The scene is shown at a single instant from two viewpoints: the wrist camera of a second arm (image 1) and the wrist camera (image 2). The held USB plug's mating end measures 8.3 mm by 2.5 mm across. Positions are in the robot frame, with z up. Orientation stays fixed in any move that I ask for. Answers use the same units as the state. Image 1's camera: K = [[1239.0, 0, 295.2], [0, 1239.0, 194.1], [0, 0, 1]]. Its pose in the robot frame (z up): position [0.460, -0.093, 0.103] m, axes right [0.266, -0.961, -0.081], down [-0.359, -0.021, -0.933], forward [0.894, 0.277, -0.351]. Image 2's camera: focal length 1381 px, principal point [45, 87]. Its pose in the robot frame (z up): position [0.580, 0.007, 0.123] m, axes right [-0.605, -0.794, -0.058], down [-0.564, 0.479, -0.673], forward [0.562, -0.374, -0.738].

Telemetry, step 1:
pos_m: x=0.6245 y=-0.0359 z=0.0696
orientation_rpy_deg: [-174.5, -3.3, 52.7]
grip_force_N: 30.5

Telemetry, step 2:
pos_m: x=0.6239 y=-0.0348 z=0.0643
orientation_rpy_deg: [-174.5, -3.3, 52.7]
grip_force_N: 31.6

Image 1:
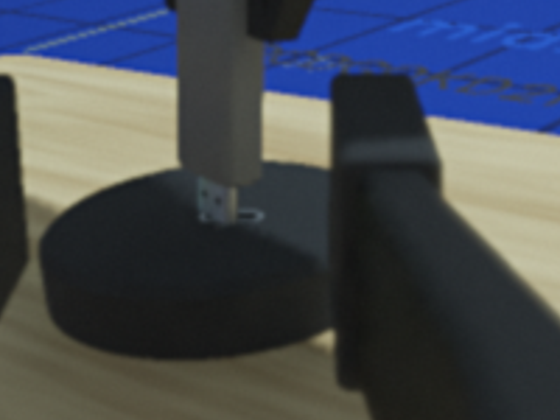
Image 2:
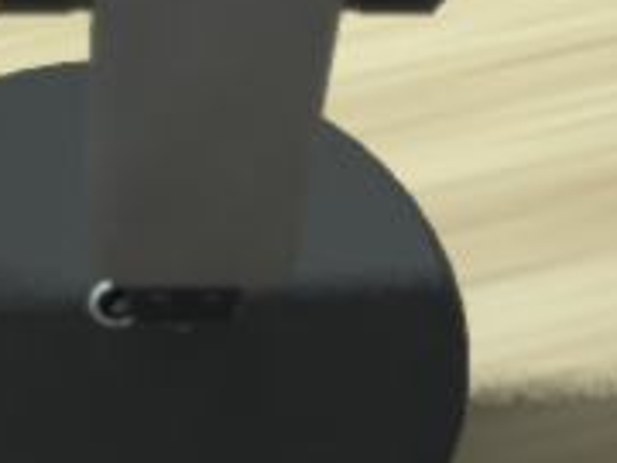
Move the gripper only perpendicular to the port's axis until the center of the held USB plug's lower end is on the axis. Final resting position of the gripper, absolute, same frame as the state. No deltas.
x=0.6285 y=-0.0352 z=0.0643
